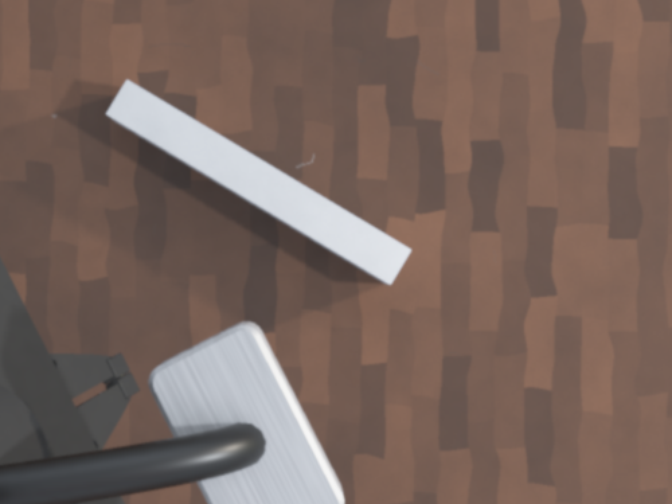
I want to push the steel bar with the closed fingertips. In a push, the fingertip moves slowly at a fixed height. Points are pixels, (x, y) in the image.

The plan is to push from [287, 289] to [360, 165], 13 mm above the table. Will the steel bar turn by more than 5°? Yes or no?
Yes
